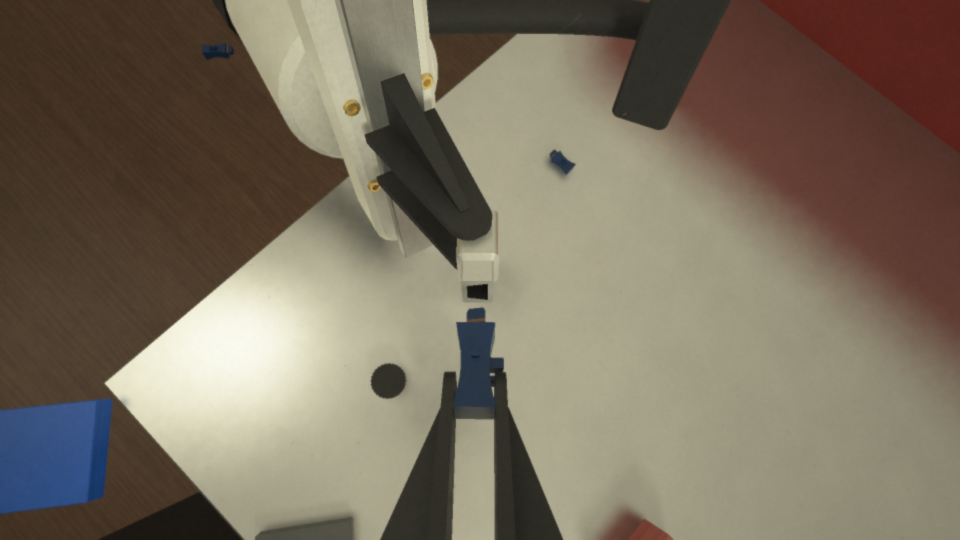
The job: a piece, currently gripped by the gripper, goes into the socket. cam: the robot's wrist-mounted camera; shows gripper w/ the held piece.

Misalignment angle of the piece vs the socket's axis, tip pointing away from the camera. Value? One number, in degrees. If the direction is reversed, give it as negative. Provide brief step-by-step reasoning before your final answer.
If it were straight, the piece would be seen about 63° from end-on
It's seen about 63° from end-on
Its rear end leans 63 - 63 = 0°
Final answer: 0
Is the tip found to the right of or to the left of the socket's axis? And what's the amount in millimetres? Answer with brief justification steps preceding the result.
Tip at (476, 312), socket at (477, 292)
Gap along the axis ≈ 6.2 mm
Pushed straight in, it lands at (476, 292)
Its miss has a component of 0.7 px to the left
Scale that way ≈ 3.74 px/mm
Offset = 0.7 / 3.74 = 0.2 mm
Final answer: 0.2 mm left
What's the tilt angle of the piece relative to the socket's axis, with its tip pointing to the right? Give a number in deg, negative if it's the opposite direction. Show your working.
Tip at (476, 312)
20 mm back along its center line: (474, 389)
If it were straight, that would be at (475, 389)
The difference has a component of 0.1 px to the left
At about 4.28 px/mm, that's 0.1 / 4.28 = 0.0 mm
Its rear end leans asin(0.0 / 20) = 0° that way
Final answer: 0
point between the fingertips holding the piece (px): (475, 374)
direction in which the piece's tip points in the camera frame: [0.02, -0.84, 0.55]
